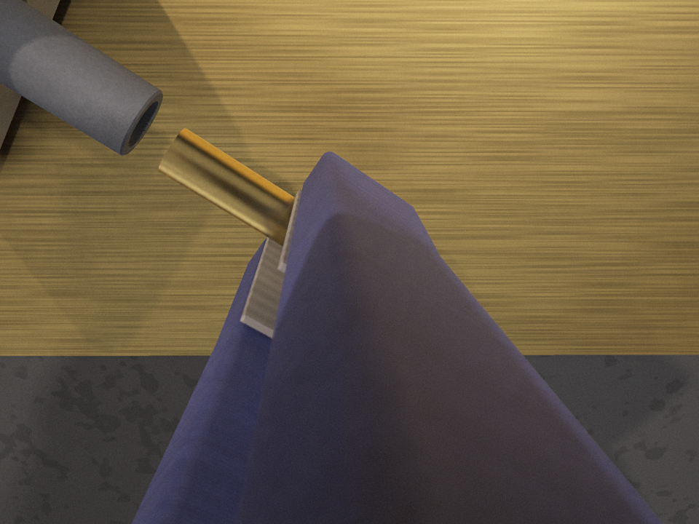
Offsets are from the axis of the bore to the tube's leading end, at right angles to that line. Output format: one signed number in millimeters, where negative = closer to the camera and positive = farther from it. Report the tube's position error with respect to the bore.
-3.3
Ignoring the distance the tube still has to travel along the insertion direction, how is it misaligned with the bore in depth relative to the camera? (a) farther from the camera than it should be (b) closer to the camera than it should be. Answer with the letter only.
b
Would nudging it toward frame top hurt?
No
